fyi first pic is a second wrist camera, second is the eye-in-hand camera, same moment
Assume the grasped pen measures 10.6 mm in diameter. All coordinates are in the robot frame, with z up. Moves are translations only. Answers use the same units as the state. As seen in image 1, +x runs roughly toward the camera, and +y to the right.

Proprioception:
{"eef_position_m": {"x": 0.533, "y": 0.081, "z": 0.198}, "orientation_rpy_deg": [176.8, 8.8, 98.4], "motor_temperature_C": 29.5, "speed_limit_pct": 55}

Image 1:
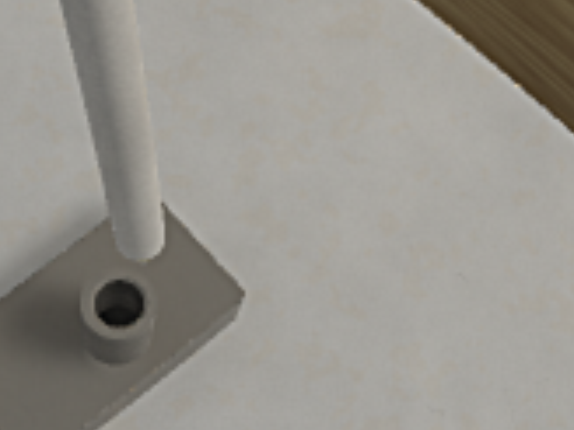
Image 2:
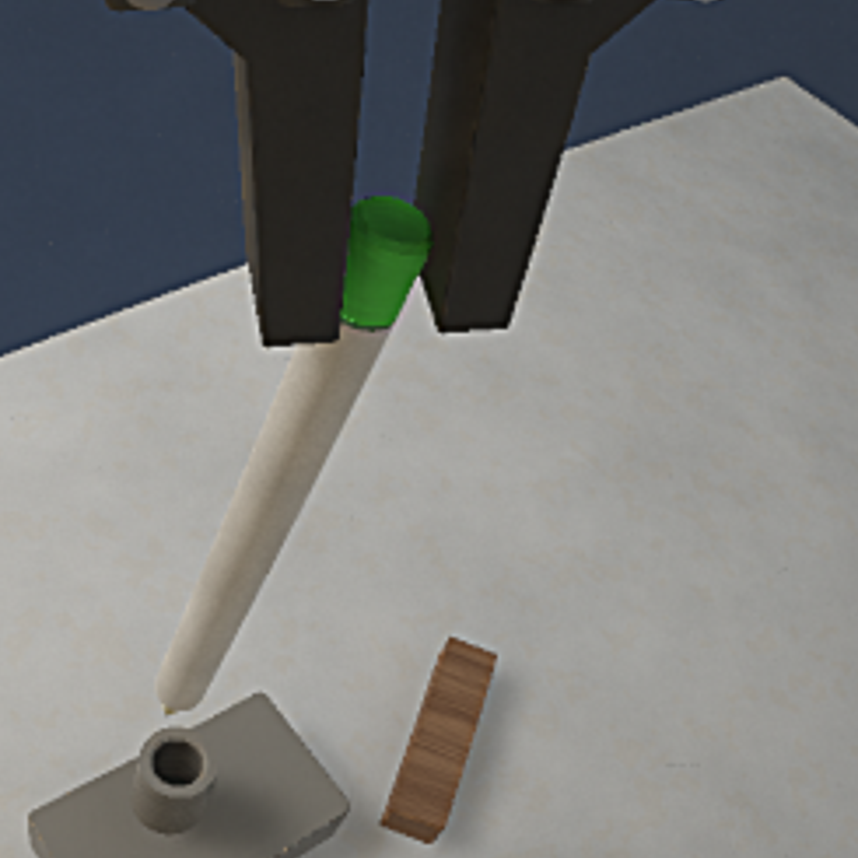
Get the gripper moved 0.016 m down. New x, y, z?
{"x": 0.533, "y": 0.081, "z": 0.182}
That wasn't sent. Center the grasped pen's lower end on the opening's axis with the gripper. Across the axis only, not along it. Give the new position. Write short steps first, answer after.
Now at {"x": 0.533, "y": 0.081, "z": 0.198}
Move by {"x": 0.001, "y": -0.005, "z": 0.000}
x: 0.533 + 0.001 = 0.534
y: 0.081 - 0.005 = 0.076
z: 0.198 + 0.000 = 0.198
So: {"x": 0.534, "y": 0.076, "z": 0.198}
